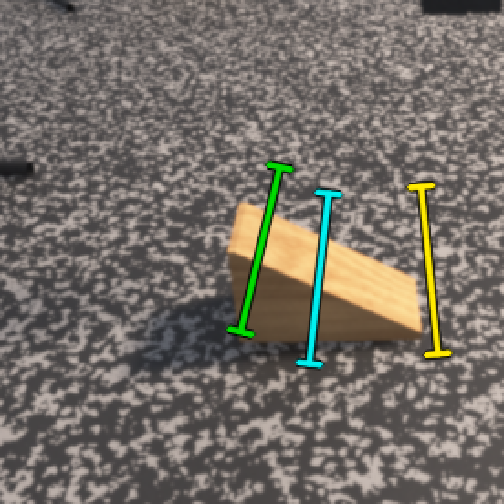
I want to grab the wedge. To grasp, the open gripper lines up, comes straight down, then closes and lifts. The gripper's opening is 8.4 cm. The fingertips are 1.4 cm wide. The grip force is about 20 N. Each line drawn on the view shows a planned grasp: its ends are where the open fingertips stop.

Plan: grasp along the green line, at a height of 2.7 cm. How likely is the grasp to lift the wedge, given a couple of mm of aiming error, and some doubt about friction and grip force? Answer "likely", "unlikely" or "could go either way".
likely
